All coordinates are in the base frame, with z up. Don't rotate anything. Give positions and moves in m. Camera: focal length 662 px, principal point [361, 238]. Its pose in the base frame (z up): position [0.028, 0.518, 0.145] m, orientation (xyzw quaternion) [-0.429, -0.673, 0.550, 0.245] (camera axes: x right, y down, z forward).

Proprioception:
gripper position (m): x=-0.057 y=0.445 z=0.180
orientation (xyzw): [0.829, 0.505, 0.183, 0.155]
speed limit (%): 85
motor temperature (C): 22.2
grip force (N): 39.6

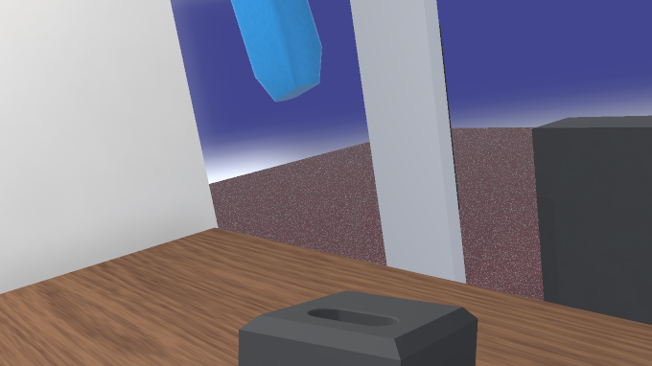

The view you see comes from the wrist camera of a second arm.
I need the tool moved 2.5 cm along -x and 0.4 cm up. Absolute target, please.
x=-0.082 y=0.445 z=0.184
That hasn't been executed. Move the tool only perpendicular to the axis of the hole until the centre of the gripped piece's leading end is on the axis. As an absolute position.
x=-0.069 y=0.449 z=0.177
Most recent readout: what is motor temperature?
22.2 C
